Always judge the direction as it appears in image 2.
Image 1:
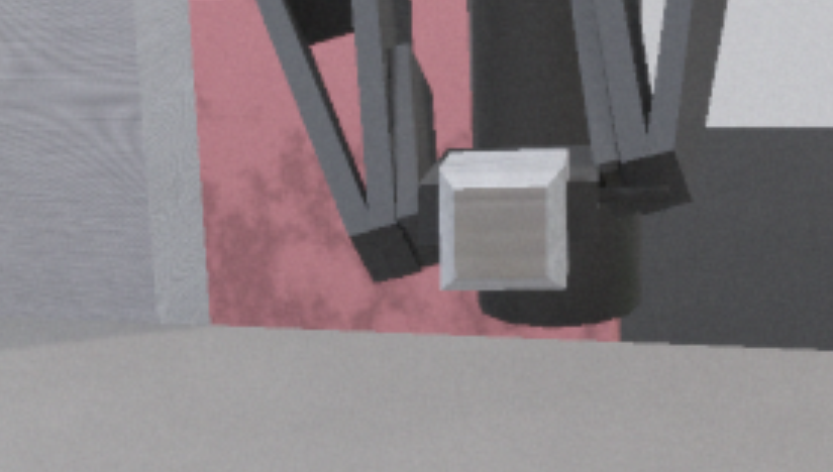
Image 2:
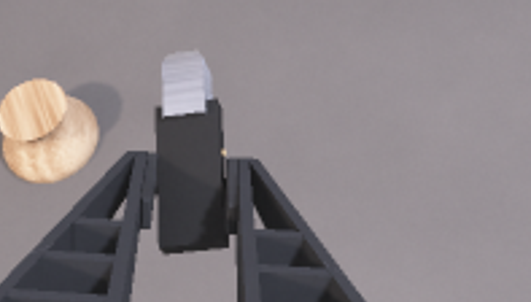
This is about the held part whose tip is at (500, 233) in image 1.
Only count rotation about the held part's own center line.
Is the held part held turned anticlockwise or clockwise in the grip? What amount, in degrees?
14 degrees anticlockwise
